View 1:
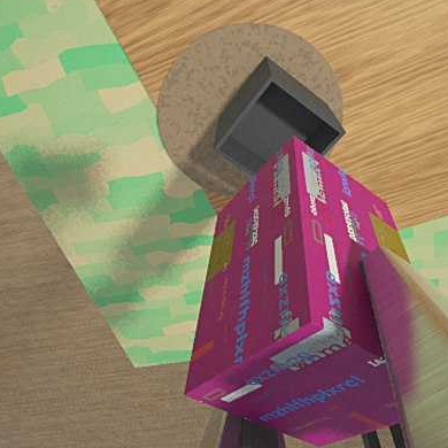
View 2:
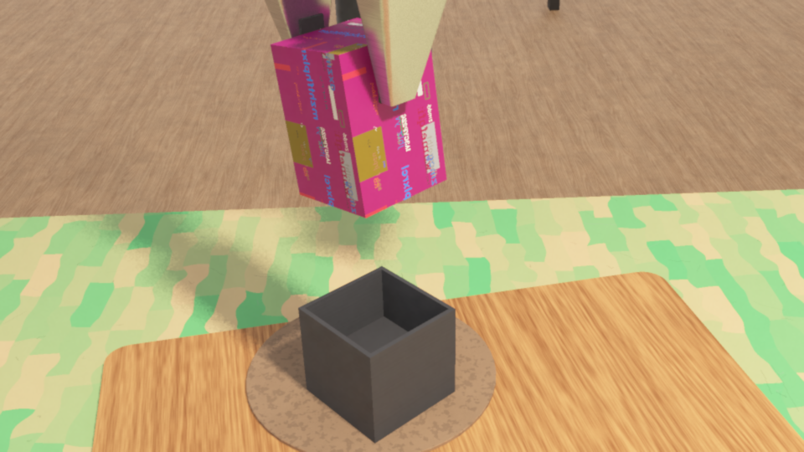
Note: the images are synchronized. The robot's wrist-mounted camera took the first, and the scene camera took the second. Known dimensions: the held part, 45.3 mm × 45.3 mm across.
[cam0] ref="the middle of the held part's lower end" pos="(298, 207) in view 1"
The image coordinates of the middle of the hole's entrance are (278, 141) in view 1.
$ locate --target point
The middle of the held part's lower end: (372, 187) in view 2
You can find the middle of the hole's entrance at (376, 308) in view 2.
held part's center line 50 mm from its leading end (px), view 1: (310, 331)
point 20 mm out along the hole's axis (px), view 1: (282, 157)
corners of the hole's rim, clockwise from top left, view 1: (272, 81), (340, 133), (283, 192), (218, 149)
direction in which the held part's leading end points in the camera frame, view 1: [0.08, -0.59, 0.81]
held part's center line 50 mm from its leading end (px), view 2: (354, 74)
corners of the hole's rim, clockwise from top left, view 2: (304, 307), (381, 269), (448, 308), (370, 353)
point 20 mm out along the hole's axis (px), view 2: (374, 272)
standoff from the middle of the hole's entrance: 65 mm
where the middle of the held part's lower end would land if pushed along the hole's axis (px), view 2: (378, 311)
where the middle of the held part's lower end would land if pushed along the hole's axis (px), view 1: (282, 138)
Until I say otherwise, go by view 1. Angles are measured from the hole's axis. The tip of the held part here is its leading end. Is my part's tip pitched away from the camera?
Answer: No.
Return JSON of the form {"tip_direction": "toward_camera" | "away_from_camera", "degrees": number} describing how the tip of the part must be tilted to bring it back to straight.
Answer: {"tip_direction": "away_from_camera", "degrees": 6}
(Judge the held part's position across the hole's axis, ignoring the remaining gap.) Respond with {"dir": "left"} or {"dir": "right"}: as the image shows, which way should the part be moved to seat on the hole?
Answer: {"dir": "left"}
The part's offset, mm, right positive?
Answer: 2 mm
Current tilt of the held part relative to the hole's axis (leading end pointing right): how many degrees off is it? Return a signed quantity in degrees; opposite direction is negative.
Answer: 6
